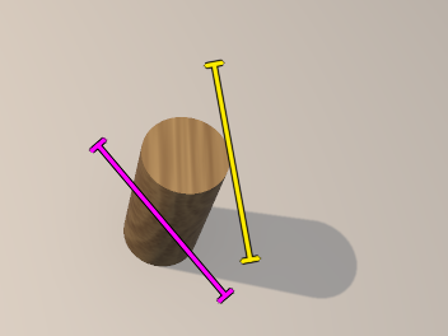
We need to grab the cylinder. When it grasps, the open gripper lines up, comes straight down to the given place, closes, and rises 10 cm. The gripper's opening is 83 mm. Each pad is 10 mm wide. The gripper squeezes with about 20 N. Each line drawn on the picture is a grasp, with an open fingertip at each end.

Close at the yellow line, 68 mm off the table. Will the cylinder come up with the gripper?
No
